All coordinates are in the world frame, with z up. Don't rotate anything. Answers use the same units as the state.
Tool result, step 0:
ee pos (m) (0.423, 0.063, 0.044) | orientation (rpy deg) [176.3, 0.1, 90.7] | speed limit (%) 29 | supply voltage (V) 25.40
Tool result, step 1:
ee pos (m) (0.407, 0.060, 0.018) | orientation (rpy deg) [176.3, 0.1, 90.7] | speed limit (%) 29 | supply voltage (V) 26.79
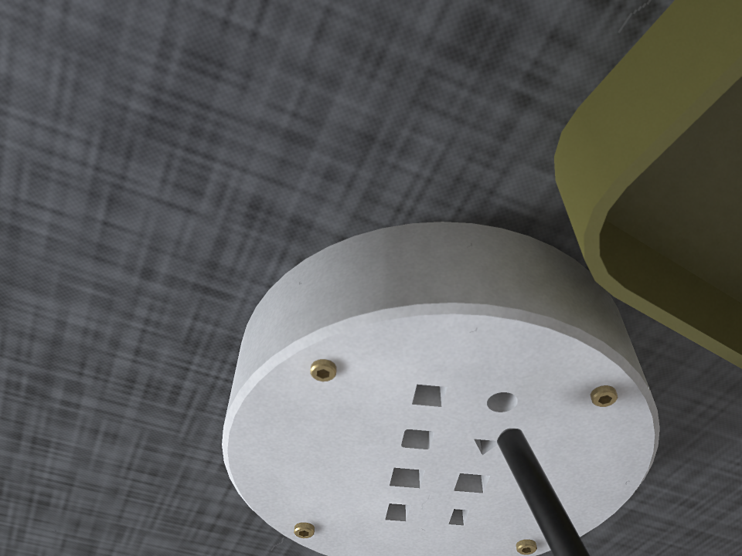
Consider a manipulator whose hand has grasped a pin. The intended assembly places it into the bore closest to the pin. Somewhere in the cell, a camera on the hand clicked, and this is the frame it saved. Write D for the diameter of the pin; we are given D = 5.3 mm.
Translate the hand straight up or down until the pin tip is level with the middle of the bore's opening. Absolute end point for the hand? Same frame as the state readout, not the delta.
(0.407, 0.060, 0.010)
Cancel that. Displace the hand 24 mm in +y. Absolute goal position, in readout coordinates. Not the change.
(0.407, 0.084, 0.018)
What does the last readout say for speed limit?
29%
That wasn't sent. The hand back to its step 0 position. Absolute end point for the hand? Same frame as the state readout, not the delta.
(0.423, 0.063, 0.044)
